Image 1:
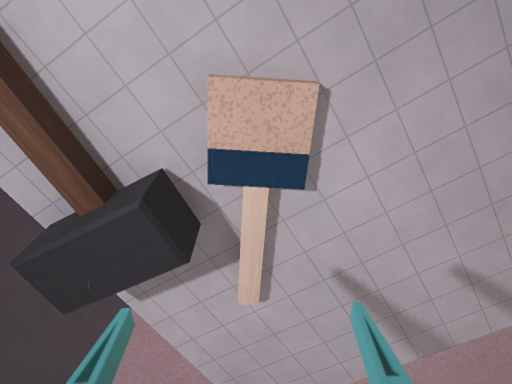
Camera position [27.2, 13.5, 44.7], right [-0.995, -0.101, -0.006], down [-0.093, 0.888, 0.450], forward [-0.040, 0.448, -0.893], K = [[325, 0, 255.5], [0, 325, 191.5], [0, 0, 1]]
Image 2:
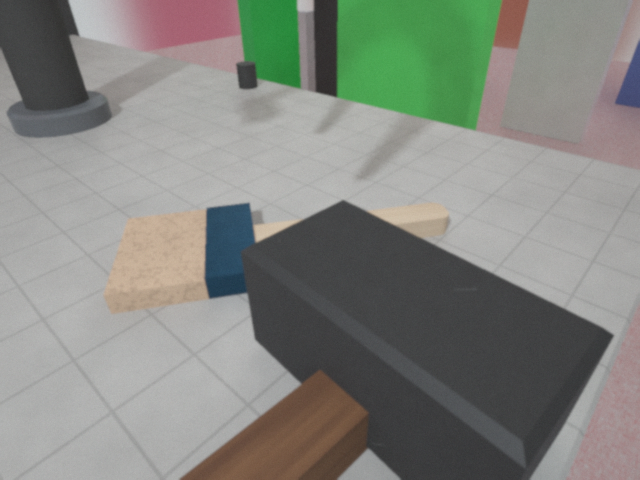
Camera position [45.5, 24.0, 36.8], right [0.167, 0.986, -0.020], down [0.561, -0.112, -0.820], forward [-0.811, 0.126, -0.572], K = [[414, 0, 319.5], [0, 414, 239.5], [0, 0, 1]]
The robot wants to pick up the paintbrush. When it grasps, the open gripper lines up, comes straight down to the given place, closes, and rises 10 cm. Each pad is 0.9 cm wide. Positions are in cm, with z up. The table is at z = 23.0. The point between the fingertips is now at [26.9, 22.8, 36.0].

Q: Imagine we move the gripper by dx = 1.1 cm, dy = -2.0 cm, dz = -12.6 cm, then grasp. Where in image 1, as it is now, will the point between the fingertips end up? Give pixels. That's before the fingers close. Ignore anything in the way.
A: [236, 146]

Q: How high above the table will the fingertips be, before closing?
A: 0.5 cm

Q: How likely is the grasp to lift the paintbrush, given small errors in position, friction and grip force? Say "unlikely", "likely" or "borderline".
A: unlikely
